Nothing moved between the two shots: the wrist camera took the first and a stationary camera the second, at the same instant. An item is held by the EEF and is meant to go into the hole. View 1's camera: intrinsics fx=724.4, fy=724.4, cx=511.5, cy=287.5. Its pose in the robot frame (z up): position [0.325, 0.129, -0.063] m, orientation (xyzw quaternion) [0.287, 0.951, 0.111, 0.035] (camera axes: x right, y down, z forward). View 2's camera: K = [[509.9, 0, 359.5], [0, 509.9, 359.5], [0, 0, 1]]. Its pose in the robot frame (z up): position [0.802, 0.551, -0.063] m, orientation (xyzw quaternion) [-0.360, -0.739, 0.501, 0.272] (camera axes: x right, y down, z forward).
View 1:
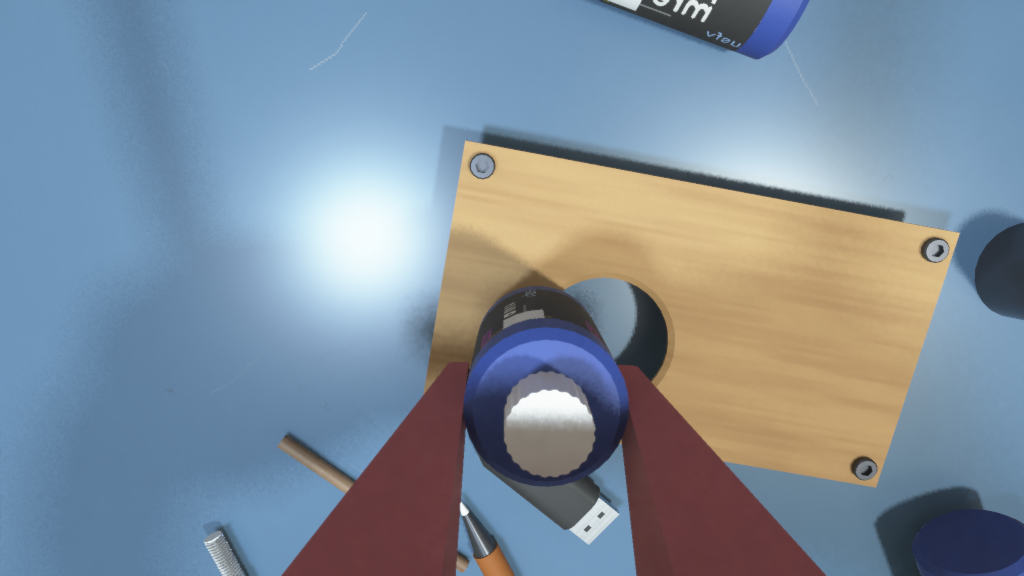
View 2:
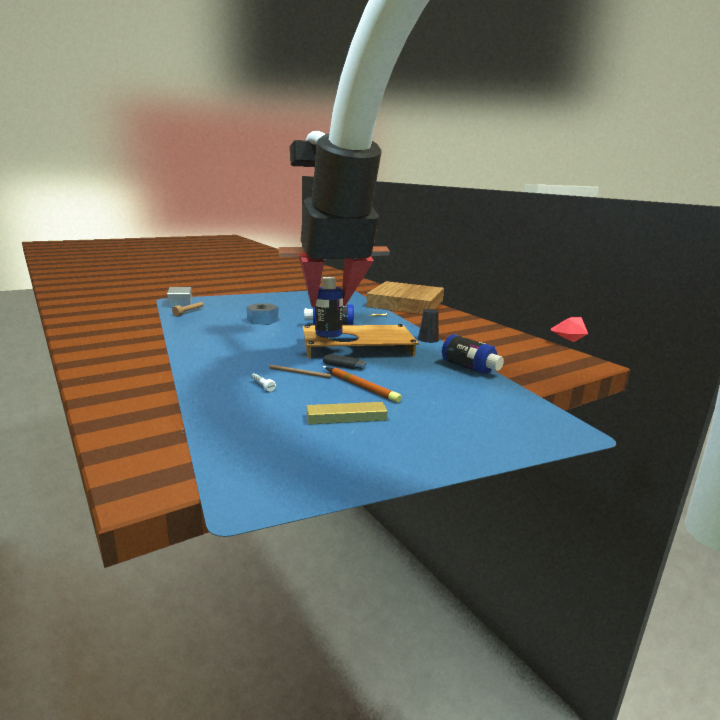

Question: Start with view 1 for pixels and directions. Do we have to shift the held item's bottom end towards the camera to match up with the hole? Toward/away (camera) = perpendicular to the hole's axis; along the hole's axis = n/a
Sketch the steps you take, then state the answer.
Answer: View 1: leading end at [537, 344], hole at [602, 343]
View 2: leading end at [328, 334], hole at [343, 336]
Let g be the gap along the axis, d the offset away from view 1's camera, and s the offset to the right in view 1
s ≈ -17.2 mm
In view 1 it looks -6.0 mm out along the axis: 0.33 g + 0.94 d + 0.12 s = -6.0
In view 2 it looks 1.8 mm out along the axis: 0.95 g - 0.26 d + 0.17 s = 1.8
Solving: g = 3.5 mm, d = -5.4 mm
=> No
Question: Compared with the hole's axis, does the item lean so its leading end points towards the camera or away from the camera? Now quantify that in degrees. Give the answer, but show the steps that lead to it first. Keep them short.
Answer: If it were straight, the item would be seen about 18° from end-on
It's seen about 14° from end-on
Its rear end leans 18 - 14 = 4° towards the camera, so its leading end points away from the camera
=> Away, 4°
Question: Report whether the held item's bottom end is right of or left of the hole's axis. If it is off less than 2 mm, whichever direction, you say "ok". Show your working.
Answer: Leading end at [537, 344], hole at [602, 343]
Gap along the axis ≈ 3.5 mm
Pushed straight in, it lands at [536, 340]
Its miss has a component of 62.8 px left
Scale that way ≈ 3.66 px/mm
Offset = 62.8 / 3.66 = 17.2 mm
=> Left
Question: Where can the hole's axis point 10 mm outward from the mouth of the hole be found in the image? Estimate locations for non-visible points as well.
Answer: [606, 355]
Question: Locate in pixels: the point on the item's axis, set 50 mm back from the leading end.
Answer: [545, 402]
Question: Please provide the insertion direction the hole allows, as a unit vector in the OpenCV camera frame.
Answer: [0.00, -0.23, 0.97]
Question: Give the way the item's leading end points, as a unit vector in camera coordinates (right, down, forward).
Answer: [0.00, -0.16, 0.99]
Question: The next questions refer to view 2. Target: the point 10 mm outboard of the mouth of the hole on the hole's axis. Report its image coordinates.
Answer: [343, 328]
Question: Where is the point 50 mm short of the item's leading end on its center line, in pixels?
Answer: [328, 293]
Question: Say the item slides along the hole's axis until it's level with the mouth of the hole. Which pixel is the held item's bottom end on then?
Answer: [328, 337]
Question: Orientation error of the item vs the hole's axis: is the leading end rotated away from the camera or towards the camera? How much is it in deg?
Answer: Towards, 4°
